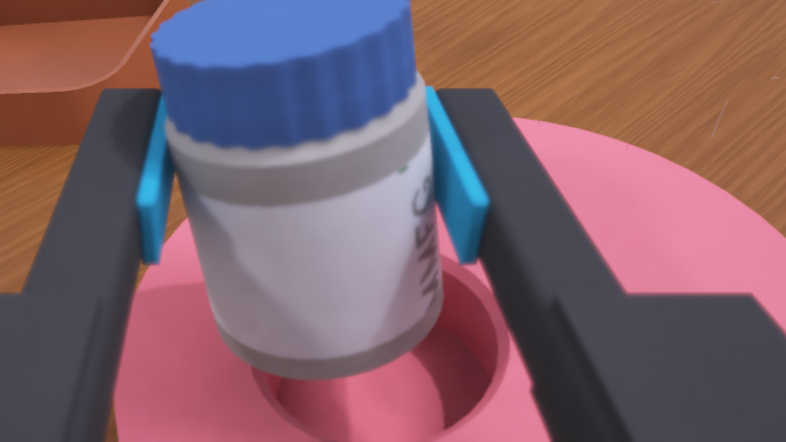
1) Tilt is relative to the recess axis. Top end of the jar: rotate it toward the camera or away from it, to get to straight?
Toward

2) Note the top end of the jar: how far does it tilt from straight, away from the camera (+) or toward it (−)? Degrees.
7.7°

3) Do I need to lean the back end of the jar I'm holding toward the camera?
Yes.

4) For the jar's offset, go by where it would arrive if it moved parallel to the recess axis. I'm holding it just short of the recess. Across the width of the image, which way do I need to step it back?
To the right.

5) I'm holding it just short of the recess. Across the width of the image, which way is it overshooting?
To the left.

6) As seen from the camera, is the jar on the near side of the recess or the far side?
near

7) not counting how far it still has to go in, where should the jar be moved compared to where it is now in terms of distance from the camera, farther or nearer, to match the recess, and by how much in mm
farther, 2 mm

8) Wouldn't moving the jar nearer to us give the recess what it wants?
No
